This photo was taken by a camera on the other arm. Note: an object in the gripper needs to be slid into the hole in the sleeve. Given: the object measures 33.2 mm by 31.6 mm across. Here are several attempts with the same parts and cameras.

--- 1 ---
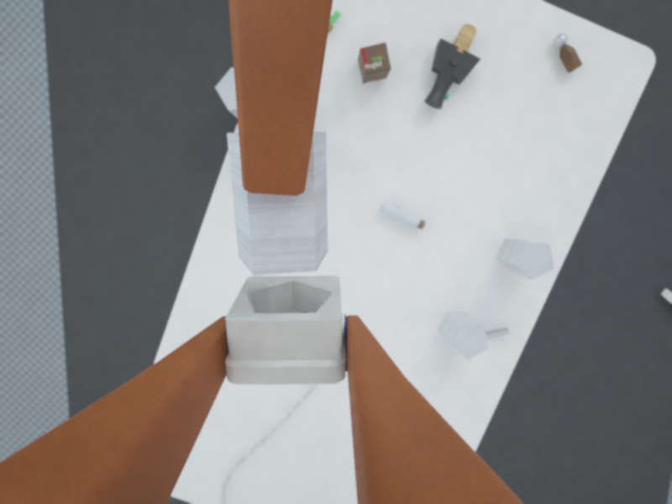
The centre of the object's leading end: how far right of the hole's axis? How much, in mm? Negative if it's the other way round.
-1.3
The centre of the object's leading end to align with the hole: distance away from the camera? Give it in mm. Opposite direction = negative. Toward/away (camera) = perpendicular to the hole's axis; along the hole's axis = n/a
9.6
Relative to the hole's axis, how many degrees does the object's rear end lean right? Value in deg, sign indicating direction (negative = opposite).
-0.6
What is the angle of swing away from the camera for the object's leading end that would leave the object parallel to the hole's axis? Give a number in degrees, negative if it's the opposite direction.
-1.0
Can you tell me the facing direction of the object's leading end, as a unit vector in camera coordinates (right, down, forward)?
[0.01, 0.95, 0.32]

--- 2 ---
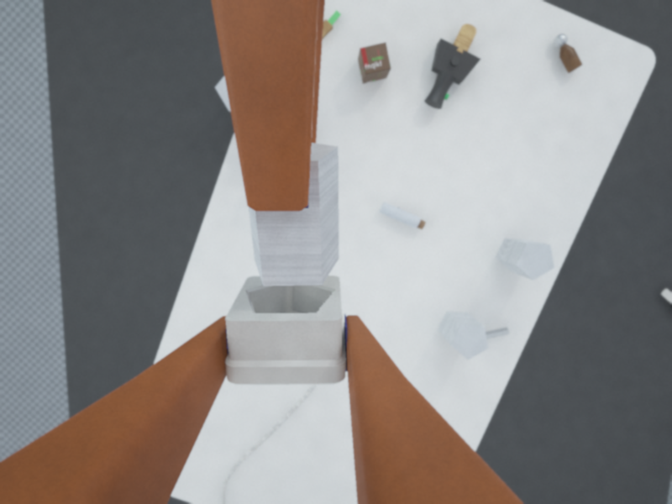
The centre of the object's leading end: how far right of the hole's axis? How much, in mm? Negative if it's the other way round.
3.0
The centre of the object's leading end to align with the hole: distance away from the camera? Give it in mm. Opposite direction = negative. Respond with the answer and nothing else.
3.4
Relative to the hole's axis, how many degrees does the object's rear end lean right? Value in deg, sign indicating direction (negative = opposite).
-1.7
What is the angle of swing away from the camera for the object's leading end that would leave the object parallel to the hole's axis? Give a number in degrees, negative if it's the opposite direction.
-8.9
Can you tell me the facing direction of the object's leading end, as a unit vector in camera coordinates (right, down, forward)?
[0.01, 0.89, 0.45]

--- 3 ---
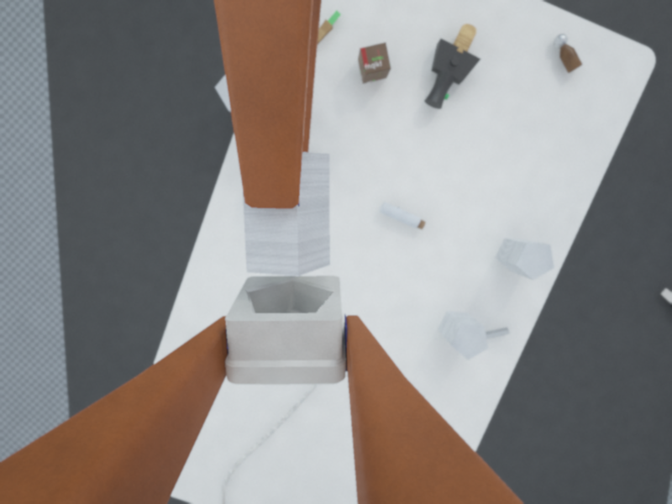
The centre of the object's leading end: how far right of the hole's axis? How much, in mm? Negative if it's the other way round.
-0.6
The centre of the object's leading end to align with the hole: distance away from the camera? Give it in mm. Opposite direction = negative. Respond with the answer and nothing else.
-4.3
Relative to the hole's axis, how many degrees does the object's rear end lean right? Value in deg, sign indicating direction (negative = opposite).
0.7
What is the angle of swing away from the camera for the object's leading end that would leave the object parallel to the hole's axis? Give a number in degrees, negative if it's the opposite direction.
6.1
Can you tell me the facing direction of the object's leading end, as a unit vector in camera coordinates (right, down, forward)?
[0.00, 0.98, 0.20]

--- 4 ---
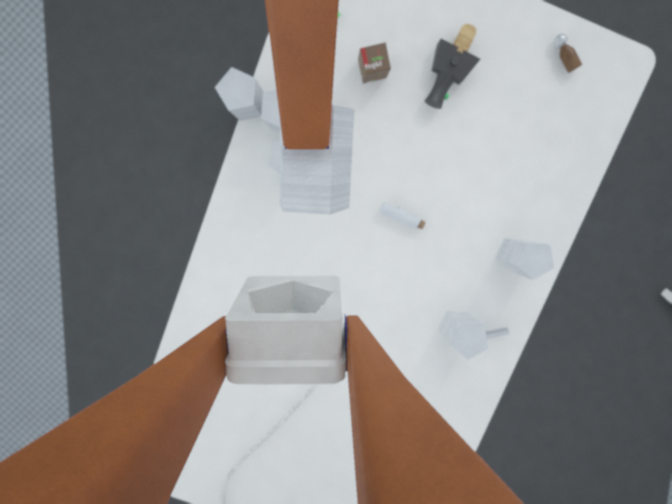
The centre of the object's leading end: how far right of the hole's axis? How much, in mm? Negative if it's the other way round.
10.8
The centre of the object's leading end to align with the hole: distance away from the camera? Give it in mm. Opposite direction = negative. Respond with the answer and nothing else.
-33.0
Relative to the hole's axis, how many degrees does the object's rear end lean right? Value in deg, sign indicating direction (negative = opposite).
2.5
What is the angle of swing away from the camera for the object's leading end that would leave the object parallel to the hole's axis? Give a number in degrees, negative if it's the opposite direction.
1.4
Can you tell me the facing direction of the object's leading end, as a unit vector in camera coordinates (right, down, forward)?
[-0.04, 0.96, 0.28]

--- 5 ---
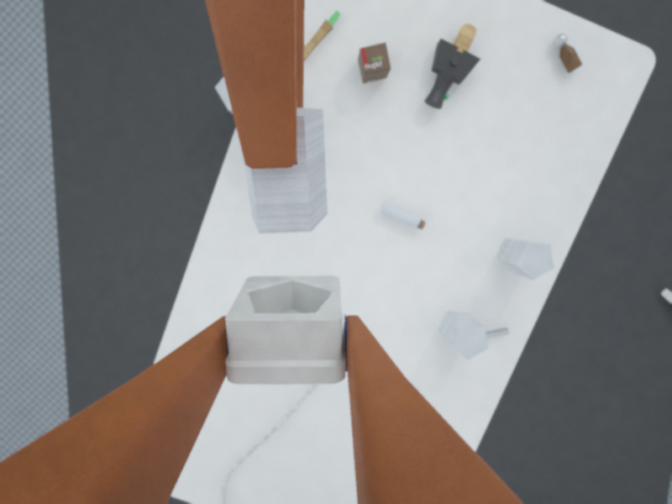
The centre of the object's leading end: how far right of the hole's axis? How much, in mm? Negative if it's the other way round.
1.0
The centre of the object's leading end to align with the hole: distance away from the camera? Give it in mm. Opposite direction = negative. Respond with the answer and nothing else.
-19.8
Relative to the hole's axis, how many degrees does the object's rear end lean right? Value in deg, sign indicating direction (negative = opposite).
-2.9
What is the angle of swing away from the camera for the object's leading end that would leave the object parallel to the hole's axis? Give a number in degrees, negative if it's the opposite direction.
-7.7
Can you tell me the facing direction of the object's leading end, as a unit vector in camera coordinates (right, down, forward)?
[0.03, 0.90, 0.43]

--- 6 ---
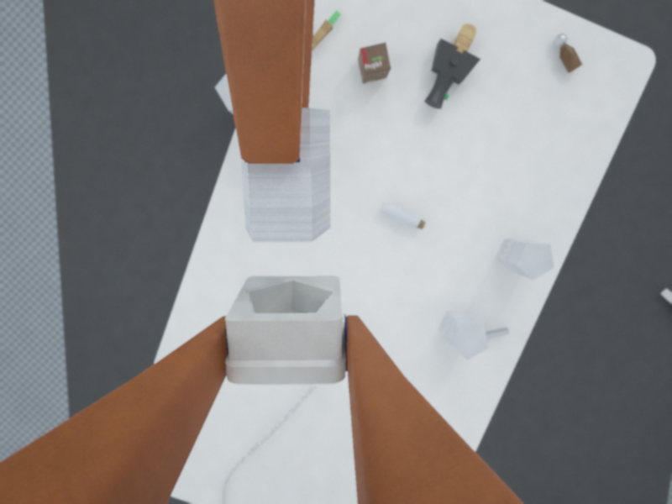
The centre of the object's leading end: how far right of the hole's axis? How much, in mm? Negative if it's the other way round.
0.0
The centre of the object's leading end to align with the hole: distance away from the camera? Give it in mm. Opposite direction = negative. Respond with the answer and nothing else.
0.0
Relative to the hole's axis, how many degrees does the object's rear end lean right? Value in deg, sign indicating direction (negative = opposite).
0.0
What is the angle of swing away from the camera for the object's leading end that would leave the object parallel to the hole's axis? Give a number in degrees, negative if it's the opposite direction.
0.0
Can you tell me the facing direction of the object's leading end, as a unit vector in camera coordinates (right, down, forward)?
[0.00, 0.95, 0.30]

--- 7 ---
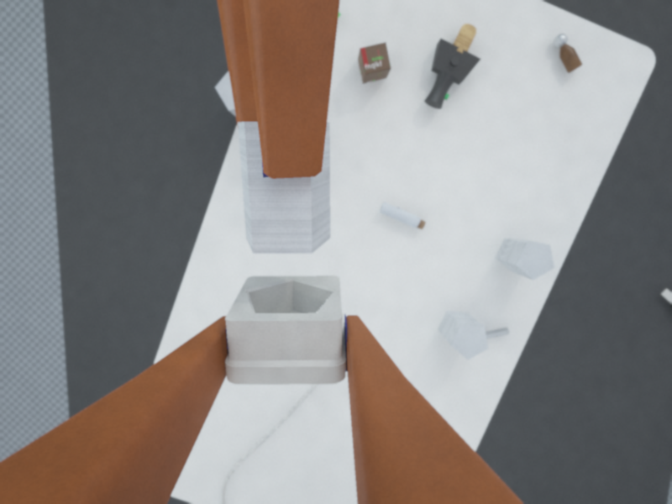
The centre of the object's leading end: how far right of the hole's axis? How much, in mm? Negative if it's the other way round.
-0.1
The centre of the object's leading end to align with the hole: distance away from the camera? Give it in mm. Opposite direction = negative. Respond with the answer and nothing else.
0.0
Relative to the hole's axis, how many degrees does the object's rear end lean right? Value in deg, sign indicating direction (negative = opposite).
-0.1
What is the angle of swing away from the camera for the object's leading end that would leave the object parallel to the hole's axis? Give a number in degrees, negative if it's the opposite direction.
0.0
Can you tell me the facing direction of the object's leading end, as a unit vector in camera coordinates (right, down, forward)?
[0.00, 0.95, 0.30]

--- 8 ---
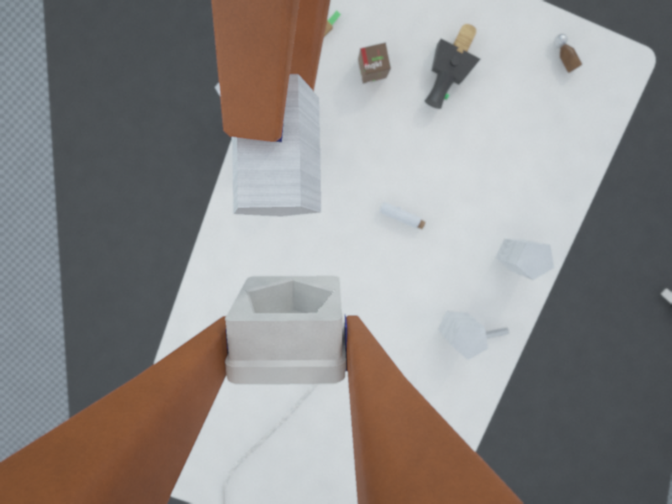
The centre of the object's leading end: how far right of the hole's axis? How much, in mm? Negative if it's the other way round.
-3.8
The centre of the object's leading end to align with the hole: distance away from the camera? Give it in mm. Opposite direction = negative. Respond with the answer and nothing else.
3.1
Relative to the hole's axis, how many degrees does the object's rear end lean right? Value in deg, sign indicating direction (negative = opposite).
1.4
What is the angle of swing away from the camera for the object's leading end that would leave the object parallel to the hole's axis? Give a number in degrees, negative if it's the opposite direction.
18.5
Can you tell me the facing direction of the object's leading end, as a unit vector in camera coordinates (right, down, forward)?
[0.02, 1.00, -0.01]
